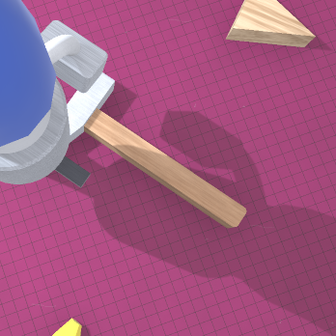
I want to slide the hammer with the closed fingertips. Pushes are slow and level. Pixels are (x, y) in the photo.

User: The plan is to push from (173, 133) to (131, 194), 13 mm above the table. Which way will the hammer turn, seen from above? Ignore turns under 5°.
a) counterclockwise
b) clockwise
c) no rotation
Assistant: b
